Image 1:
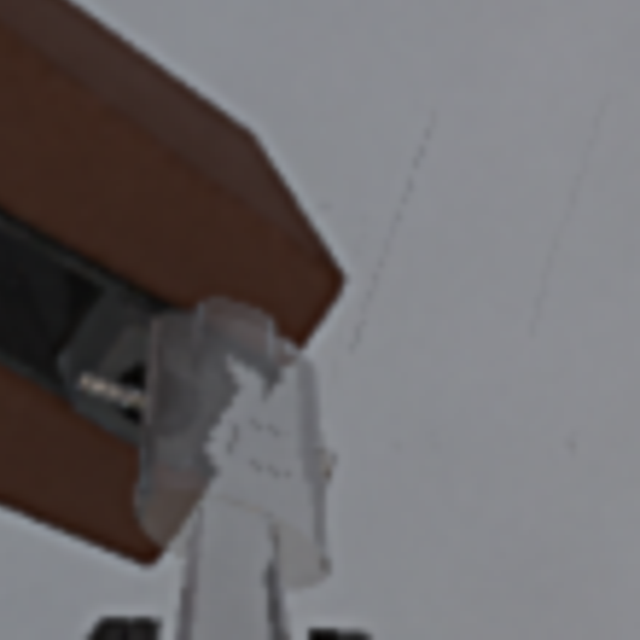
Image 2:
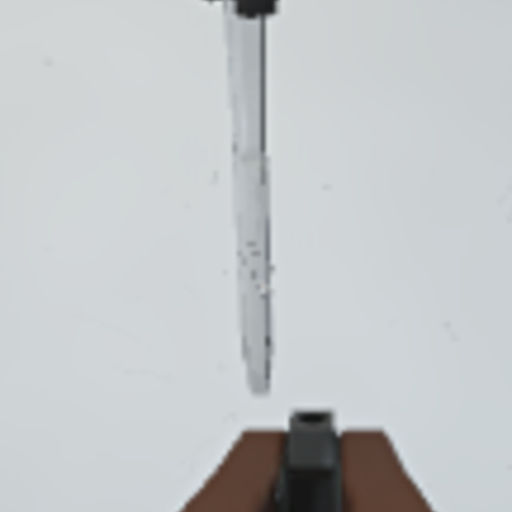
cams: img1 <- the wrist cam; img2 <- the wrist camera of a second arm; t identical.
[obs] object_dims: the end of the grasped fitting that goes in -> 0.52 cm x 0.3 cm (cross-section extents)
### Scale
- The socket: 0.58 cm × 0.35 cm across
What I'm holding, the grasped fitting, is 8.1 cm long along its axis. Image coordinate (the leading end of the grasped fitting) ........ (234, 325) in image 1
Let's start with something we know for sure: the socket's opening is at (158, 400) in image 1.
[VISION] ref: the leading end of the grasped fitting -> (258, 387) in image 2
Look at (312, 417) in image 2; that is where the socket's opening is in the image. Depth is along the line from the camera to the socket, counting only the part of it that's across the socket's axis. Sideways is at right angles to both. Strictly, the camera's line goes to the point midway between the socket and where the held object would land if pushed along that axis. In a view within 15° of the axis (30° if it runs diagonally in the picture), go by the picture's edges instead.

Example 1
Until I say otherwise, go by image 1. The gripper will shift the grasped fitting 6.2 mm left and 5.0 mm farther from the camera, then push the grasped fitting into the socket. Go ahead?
No. Tilt the grasped fitting's back end 8.5° right and 13.2° farther from the camera, pivoting on its leading end. Turn it 15.5° clockwise, as seen from its back end. Then make that move, and slide it straight in.
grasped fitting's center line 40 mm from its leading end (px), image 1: (232, 576)
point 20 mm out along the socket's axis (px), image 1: (228, 565)
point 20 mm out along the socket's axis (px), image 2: (311, 283)
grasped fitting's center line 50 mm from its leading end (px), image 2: (245, 34)
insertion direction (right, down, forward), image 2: [0.00, 0.95, 0.32]
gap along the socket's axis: 4.9 mm
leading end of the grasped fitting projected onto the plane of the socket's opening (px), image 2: (258, 419)
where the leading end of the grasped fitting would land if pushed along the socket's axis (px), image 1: (217, 289)
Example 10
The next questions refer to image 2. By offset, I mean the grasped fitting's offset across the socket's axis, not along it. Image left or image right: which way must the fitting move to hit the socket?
Image right
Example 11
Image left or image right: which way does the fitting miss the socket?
Image left
